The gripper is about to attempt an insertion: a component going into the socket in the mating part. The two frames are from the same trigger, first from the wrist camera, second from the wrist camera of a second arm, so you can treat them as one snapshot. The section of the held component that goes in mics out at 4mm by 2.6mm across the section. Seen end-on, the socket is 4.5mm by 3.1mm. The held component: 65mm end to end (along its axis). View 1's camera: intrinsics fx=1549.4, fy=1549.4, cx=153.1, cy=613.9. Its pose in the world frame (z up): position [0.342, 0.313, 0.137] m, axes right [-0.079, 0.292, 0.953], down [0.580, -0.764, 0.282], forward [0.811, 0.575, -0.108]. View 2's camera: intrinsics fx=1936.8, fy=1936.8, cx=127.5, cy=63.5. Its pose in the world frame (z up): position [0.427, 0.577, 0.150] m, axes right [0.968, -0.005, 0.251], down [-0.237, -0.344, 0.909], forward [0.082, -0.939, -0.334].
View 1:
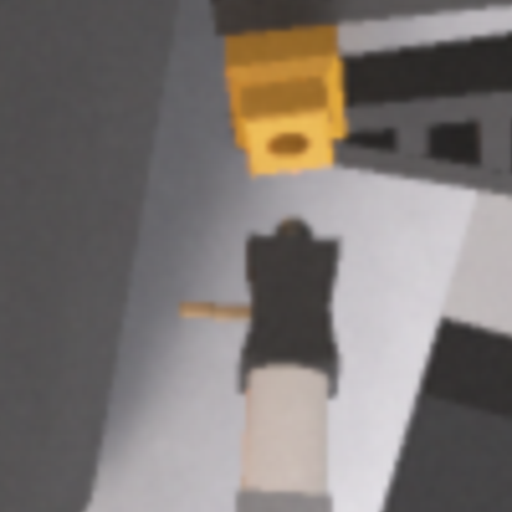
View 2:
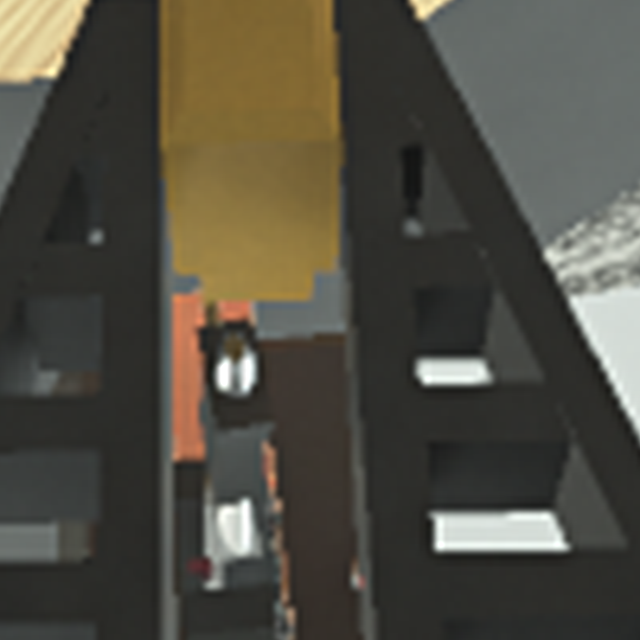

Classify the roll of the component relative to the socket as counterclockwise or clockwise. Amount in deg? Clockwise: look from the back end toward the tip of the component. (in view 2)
Unclear from this view: somewhere between 22.0° clockwise and 8.0° counterclockwise. A closer look or another angle would help.

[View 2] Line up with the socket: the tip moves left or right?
right

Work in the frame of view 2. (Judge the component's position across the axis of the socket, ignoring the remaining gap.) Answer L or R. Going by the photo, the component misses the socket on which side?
L

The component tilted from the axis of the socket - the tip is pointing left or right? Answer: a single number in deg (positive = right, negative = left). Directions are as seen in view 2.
+1.8

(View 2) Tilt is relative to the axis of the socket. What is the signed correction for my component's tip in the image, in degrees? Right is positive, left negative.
-1.8°

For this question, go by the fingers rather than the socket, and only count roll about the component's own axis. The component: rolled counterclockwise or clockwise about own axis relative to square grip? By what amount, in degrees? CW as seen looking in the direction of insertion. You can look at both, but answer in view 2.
Can't tell exactly from this view: probably between 20.0° clockwise and 9.0° counterclockwise. A closer look or another angle would help.

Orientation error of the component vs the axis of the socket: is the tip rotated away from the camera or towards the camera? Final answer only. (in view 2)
towards
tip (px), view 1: (294, 223)
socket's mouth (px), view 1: (288, 144)
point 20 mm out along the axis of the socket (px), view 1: (292, 276)
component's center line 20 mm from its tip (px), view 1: (288, 366)
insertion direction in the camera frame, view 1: [0.03, -0.81, 0.58]
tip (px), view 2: (235, 348)
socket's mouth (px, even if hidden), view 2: (254, 247)
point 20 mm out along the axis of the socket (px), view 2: (259, 374)
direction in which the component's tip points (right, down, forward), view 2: [-0.04, -0.54, -0.84]
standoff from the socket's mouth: 14.5 mm
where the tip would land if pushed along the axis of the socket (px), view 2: (229, 253)
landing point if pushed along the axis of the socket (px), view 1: (290, 130)

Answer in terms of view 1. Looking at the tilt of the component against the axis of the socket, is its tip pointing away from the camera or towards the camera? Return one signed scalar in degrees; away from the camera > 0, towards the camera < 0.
+1.6

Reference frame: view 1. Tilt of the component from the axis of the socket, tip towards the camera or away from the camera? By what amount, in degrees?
1.6° away

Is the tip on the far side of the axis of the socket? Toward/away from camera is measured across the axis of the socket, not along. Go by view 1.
no
